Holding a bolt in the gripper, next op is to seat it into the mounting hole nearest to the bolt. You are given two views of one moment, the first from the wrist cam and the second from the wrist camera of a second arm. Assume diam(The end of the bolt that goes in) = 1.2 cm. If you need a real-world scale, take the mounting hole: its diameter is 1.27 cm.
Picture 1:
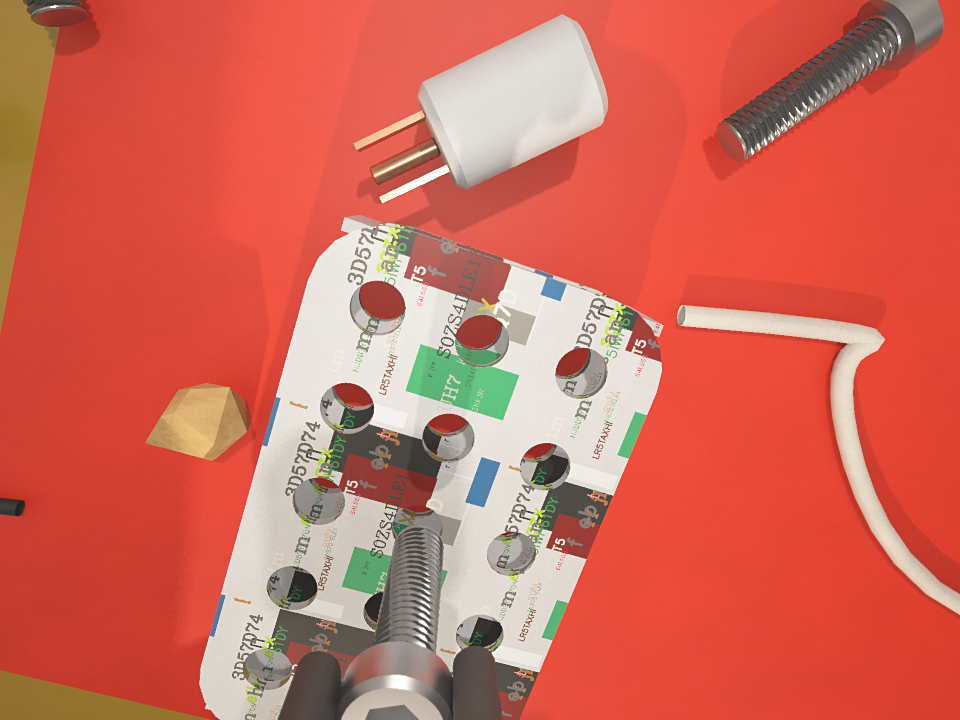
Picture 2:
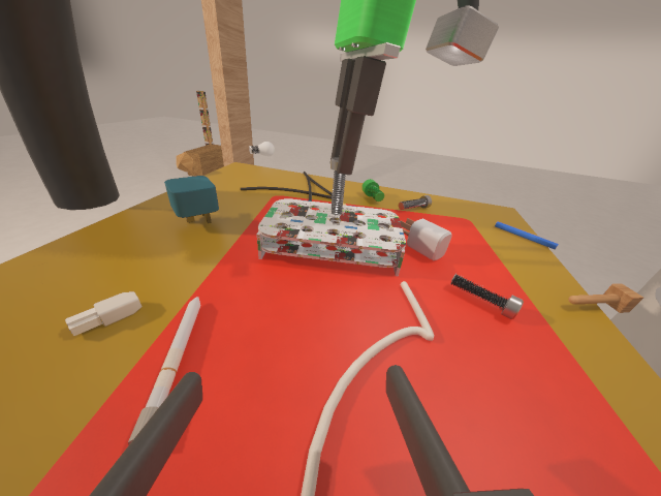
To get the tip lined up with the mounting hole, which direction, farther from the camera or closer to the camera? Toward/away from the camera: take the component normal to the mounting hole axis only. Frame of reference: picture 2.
farther

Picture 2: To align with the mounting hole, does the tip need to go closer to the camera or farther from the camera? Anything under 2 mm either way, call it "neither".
neither

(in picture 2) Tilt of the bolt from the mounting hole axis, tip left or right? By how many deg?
0.9 degrees right

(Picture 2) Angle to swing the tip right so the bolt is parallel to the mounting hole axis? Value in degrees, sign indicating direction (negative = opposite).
-0.9

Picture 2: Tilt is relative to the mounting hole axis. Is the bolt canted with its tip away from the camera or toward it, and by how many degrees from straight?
Tip toward the camera, 2.5°

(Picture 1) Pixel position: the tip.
(419, 546)

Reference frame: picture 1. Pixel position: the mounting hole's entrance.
(417, 528)

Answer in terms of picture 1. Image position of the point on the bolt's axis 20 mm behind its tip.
(411, 598)

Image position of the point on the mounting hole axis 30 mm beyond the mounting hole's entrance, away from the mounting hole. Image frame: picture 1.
(412, 603)

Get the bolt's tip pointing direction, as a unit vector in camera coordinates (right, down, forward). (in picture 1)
[-0.02, -0.25, 0.97]

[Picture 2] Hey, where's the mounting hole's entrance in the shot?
(335, 220)

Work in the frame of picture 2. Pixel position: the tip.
(336, 213)

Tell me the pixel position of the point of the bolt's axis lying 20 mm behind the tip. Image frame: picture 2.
(337, 194)

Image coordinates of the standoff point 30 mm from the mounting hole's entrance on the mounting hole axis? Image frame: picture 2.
(338, 192)

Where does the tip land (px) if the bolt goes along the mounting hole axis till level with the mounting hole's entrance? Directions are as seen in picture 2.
(335, 220)

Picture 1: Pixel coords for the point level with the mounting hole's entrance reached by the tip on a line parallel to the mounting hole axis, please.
(420, 528)
